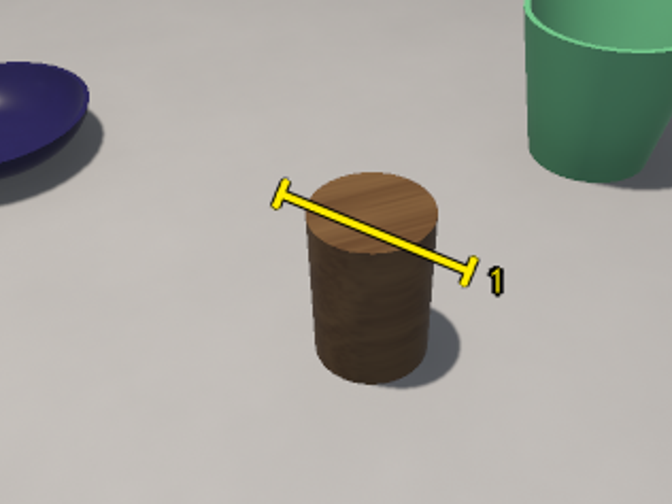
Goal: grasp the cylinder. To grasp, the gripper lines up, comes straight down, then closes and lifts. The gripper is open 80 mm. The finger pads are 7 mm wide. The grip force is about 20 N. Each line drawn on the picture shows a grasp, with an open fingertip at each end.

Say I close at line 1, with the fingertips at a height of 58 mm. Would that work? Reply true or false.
true
